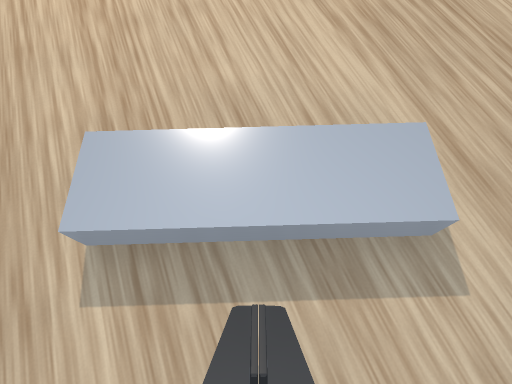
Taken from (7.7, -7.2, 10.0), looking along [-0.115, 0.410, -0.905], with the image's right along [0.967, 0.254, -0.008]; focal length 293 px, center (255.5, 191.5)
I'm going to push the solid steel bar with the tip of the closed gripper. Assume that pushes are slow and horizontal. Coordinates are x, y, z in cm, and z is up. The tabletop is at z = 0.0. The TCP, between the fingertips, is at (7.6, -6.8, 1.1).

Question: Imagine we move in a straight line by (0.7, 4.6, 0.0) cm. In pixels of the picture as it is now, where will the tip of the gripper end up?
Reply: (310, 180)

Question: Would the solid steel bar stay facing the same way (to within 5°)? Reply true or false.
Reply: false

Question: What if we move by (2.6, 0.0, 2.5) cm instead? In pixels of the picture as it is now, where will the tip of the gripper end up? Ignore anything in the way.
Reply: (389, 346)
